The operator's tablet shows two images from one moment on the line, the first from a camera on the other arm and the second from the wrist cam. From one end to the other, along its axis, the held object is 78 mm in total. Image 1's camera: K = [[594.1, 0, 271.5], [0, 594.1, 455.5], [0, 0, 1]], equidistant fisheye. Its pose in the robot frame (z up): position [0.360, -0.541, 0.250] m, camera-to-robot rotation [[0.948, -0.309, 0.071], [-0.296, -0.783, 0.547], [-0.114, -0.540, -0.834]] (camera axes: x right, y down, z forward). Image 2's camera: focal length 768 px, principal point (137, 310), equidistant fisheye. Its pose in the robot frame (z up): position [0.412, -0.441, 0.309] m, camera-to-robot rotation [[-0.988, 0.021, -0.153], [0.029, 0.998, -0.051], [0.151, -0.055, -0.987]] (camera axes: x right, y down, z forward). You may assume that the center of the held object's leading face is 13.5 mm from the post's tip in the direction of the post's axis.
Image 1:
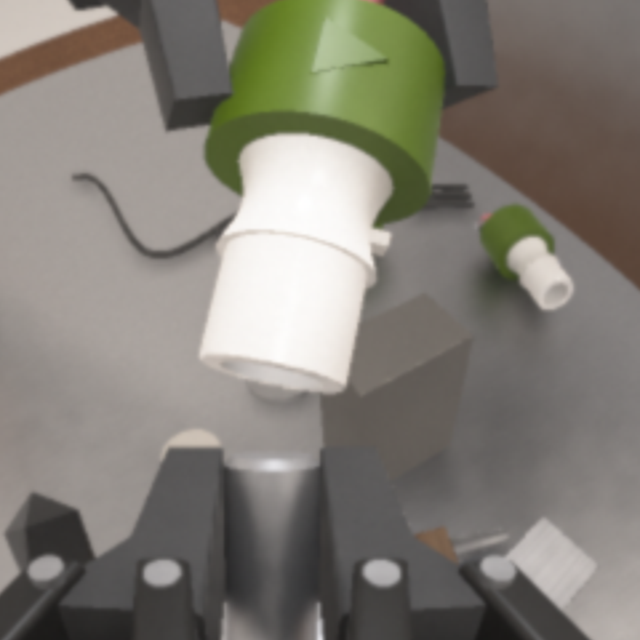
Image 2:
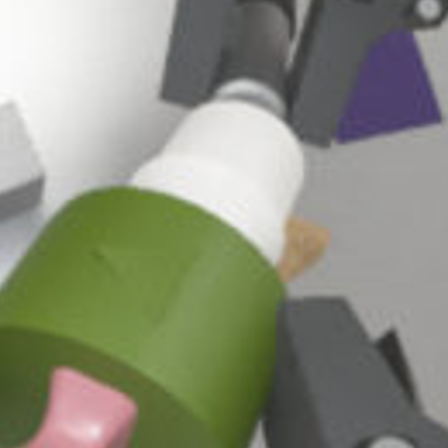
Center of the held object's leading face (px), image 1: (271, 375)
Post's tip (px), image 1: (272, 455)
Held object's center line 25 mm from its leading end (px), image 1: (301, 239)
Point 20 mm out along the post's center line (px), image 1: (272, 336)
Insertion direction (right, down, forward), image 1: [0.00, 0.99, 0.11]
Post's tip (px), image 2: (244, 120)
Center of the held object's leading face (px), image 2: (240, 157)
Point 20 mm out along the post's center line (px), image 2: (237, 175)
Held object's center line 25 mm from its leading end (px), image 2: (192, 242)
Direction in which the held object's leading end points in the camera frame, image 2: [0.40, -0.69, 0.60]
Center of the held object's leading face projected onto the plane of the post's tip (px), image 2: (244, 121)
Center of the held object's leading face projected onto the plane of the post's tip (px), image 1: (271, 455)
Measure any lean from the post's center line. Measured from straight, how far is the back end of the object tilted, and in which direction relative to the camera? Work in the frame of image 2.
5°, away from the camera
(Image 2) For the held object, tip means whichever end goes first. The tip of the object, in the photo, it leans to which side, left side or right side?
right
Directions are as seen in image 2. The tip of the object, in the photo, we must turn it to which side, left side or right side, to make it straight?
left
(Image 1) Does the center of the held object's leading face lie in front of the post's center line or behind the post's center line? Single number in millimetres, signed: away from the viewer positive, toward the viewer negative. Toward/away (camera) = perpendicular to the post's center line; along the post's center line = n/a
0.3
